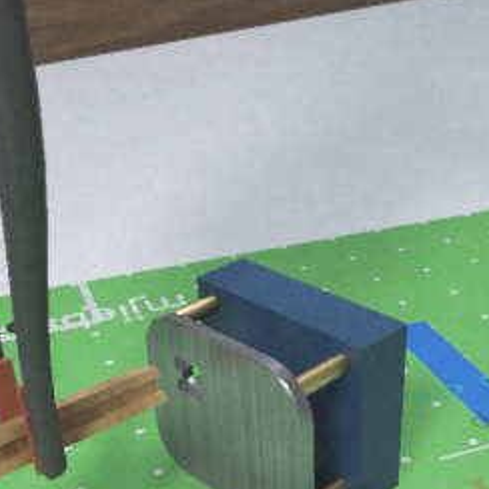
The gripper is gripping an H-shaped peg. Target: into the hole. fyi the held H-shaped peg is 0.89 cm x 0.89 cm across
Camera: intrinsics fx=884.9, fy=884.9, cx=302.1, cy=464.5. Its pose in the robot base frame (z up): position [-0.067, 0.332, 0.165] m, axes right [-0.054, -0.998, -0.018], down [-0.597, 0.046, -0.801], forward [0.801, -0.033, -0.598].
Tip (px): (153, 383)
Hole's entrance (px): (188, 378)
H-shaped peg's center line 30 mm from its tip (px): (45, 430)
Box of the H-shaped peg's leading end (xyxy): [139, 366, 168, 400]
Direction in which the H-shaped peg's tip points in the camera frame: [0.72, -0.41, 0.57]
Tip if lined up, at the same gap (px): (154, 395)
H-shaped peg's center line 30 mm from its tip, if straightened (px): (48, 435)
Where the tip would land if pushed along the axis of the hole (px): (187, 366)

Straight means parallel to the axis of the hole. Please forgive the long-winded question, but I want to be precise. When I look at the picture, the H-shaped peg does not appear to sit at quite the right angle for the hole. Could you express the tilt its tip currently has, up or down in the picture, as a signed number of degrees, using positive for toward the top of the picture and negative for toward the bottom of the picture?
-2°

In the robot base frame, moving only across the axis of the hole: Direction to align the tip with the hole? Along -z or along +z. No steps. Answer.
-z

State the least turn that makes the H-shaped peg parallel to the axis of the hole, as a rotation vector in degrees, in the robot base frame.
[-1, -1, 2]

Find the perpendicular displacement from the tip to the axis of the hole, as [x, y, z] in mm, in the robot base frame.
[0.0, 0.0, -3.6]

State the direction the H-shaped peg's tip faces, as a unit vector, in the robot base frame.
[0.66, -0.75, -0.02]

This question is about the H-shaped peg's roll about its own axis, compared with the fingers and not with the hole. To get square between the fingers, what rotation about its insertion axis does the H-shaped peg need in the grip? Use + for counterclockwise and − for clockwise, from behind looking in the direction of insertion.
-22°

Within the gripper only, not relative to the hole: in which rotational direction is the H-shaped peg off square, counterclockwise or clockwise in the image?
Counterclockwise

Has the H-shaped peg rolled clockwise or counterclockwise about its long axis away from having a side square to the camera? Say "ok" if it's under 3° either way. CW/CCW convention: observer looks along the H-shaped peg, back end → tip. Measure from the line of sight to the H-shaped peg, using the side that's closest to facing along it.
Clockwise
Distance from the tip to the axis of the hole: 3.6 mm
